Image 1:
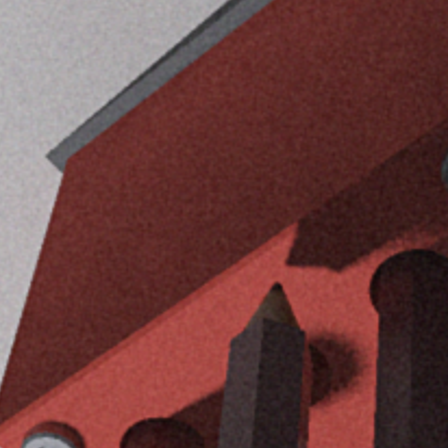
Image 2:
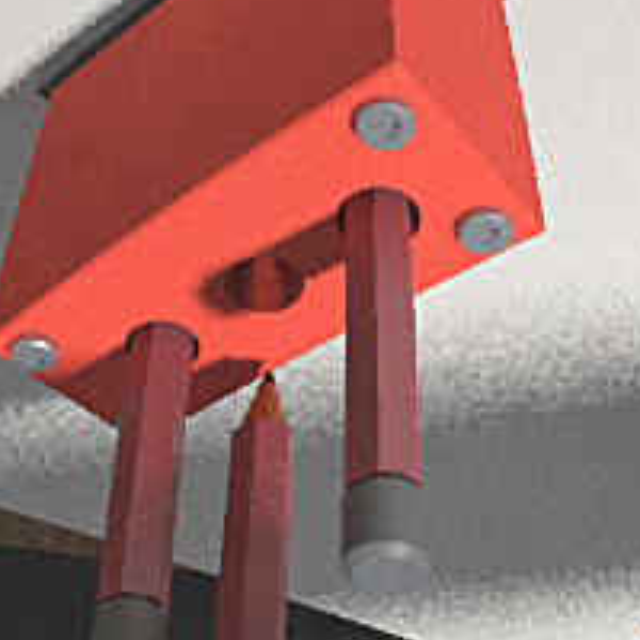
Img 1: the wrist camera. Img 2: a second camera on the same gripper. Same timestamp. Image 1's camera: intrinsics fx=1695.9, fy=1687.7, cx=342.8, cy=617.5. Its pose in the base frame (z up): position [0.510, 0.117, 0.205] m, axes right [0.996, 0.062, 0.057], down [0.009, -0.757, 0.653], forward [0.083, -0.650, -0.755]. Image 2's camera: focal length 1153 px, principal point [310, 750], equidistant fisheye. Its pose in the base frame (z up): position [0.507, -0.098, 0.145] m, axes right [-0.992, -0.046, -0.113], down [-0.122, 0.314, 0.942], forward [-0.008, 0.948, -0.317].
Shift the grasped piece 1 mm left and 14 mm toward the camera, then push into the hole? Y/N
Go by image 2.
Yes. It's already straight, so go ahead.
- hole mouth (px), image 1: [285, 375]
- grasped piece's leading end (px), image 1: [277, 285]
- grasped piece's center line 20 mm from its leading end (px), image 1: [267, 406]
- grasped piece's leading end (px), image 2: [269, 372]
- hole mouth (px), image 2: [263, 285]
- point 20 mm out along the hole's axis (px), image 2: [256, 402]
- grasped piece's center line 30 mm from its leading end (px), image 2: [255, 556]
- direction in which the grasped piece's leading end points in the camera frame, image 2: [0.04, -0.92, 0.40]
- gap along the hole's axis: 3 mm
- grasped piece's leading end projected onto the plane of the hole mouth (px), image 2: [269, 356]
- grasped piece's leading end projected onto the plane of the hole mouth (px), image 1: [279, 269]
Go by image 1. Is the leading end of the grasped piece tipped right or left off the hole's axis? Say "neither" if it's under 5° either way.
neither
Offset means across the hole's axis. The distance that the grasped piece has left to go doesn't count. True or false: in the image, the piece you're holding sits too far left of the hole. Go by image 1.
True
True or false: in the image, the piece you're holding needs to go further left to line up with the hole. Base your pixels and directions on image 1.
False
